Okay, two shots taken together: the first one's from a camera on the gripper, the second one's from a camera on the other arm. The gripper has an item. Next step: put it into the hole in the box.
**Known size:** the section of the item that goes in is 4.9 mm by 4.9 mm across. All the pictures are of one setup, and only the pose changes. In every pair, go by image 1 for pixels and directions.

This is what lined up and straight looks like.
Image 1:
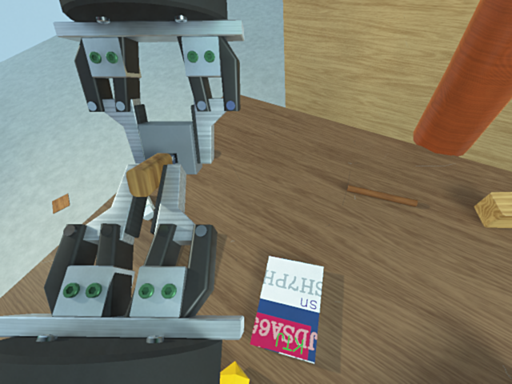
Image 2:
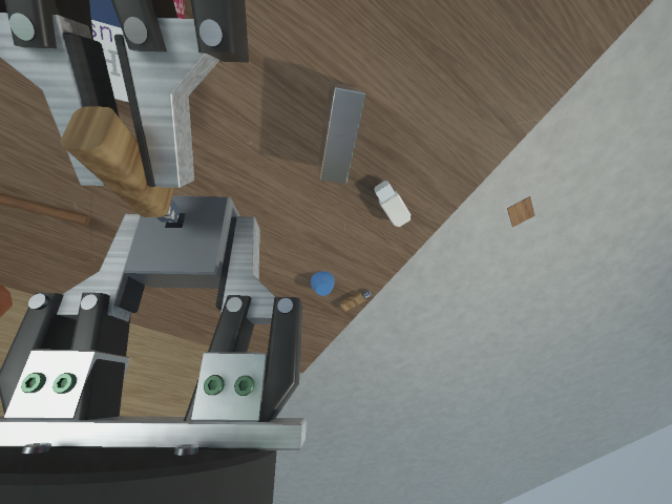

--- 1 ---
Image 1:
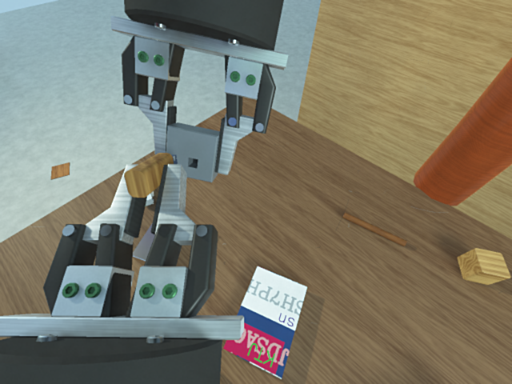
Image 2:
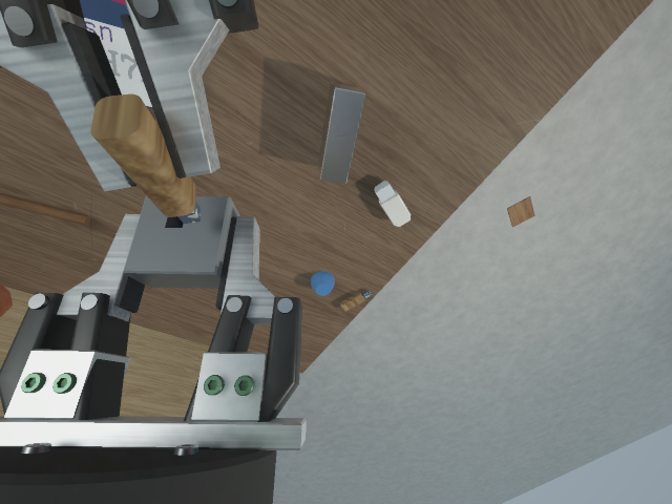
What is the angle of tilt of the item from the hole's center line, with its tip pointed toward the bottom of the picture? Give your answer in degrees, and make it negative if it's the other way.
-2

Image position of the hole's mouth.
[192, 163]

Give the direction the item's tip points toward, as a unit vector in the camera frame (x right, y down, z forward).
[0.08, -0.41, 0.91]

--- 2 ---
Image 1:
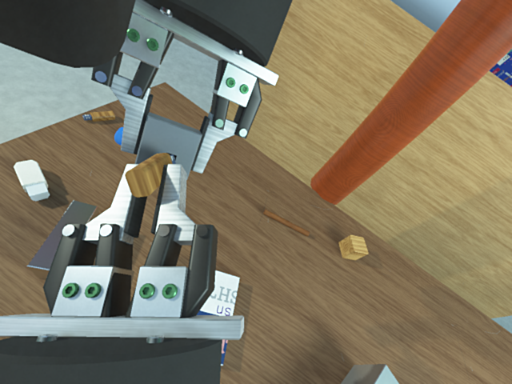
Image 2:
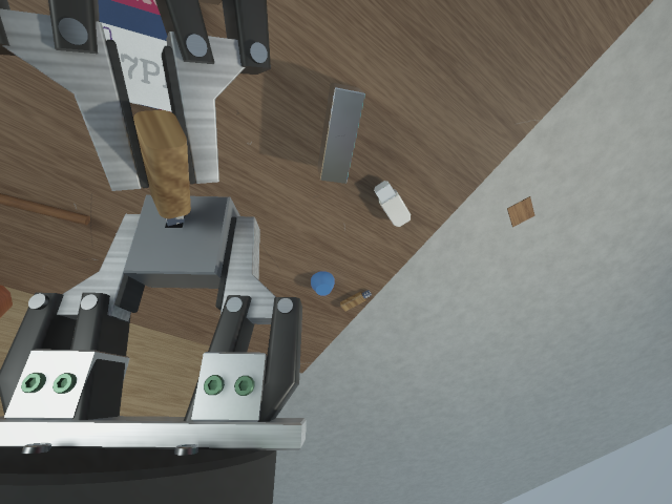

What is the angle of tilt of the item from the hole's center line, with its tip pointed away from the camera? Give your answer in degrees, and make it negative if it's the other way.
0

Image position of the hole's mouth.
[170, 158]

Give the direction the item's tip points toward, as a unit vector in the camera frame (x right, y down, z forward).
[0.02, -0.39, 0.92]
